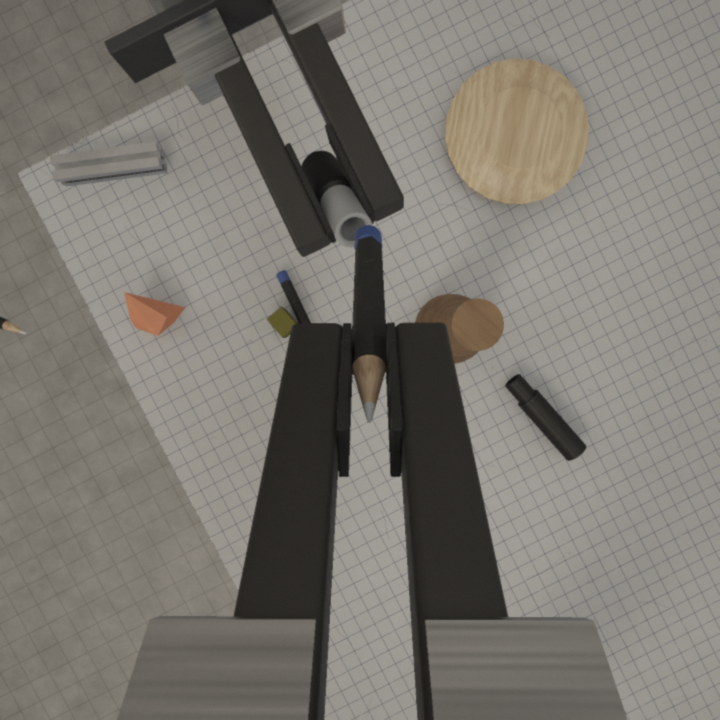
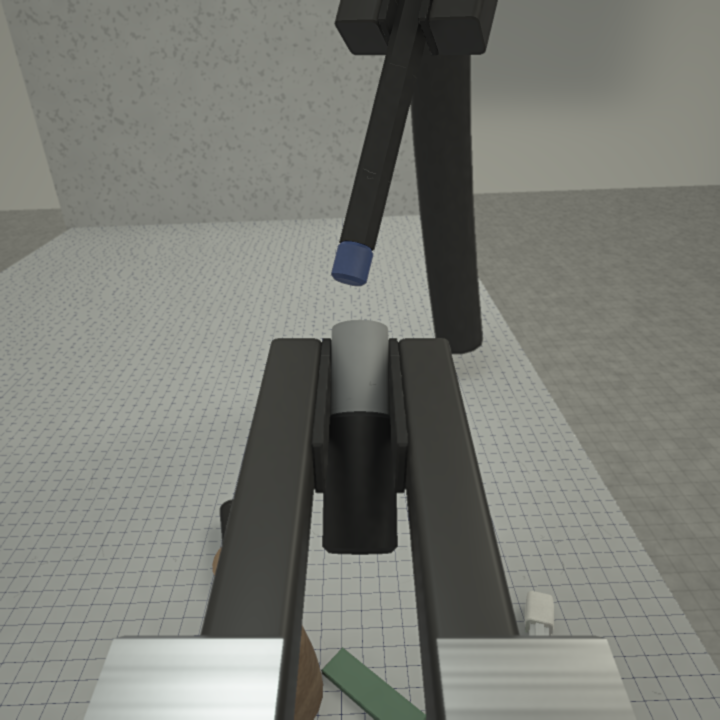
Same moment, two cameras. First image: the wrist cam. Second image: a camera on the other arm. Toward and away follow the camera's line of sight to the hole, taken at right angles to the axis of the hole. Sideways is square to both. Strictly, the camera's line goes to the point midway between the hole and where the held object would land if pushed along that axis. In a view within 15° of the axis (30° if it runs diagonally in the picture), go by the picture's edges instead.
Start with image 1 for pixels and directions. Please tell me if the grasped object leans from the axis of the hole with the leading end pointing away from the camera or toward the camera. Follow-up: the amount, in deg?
Away, 15°
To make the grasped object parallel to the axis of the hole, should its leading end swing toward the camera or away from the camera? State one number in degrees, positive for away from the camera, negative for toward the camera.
-15
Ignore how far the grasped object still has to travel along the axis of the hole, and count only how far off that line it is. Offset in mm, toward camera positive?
3 mm
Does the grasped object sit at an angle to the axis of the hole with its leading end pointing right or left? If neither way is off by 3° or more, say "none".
Right
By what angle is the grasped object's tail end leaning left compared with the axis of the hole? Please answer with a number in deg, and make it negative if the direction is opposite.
12
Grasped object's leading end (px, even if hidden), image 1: (368, 236)
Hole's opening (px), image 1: (353, 230)
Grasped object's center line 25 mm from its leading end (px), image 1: (368, 268)
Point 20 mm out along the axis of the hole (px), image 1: (369, 258)
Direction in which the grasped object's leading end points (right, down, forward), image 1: [0.01, -0.60, 0.80]
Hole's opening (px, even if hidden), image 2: (359, 329)
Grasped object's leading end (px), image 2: (347, 282)
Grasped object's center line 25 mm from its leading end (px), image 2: (370, 190)
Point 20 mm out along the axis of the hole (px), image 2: (359, 259)
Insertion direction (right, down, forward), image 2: [0.00, 0.96, -0.27]
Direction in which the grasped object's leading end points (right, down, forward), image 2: [-0.24, 0.97, -0.04]
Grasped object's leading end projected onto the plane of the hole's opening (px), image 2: (347, 325)
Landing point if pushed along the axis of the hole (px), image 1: (358, 220)
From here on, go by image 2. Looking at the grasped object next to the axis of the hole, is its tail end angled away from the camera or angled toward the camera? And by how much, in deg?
Toward, 13°
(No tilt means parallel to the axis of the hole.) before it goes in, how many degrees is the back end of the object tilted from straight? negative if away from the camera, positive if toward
+13°
